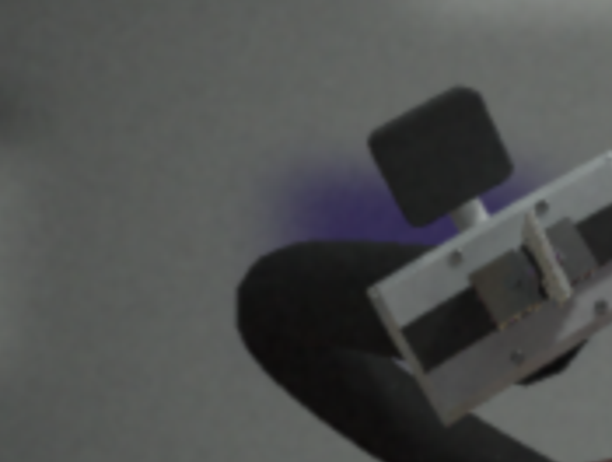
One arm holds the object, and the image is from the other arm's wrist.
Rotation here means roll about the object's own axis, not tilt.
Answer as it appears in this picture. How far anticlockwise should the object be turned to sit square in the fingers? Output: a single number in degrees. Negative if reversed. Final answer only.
5
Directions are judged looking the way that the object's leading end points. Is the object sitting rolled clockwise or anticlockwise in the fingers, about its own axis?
Anticlockwise
